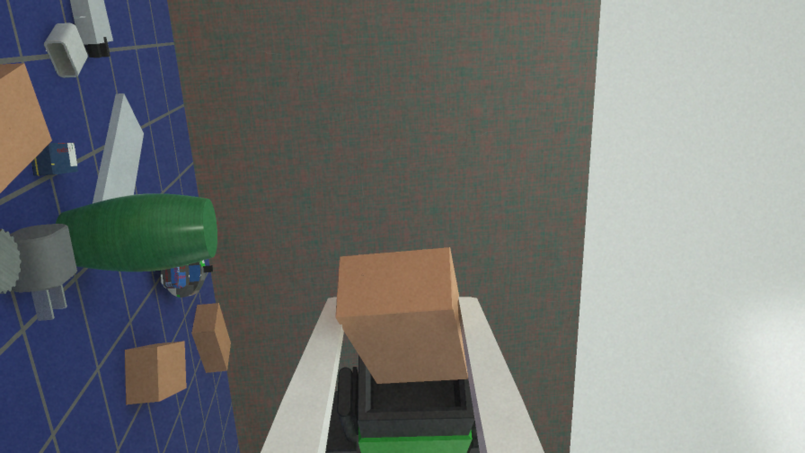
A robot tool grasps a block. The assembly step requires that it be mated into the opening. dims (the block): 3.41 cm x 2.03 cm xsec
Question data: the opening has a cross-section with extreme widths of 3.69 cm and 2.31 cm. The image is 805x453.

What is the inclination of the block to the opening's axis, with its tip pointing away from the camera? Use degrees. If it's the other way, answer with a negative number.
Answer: 1
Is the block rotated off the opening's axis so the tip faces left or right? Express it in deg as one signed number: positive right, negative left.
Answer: 9
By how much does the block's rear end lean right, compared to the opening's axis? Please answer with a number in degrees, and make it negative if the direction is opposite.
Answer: -9
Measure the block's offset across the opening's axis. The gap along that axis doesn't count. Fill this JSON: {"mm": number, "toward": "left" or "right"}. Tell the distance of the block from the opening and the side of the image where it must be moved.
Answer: {"mm": 2.1, "toward": "left"}
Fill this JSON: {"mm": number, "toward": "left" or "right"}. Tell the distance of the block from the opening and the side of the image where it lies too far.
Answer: {"mm": 2.1, "toward": "right"}
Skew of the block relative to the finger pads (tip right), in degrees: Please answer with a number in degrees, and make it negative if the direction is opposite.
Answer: 9
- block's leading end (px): (421, 355)
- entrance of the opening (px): (414, 378)
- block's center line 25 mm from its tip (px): (412, 329)
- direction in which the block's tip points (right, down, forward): [0.16, 0.54, 0.83]
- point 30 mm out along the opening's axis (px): (416, 351)
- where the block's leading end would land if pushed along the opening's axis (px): (420, 376)
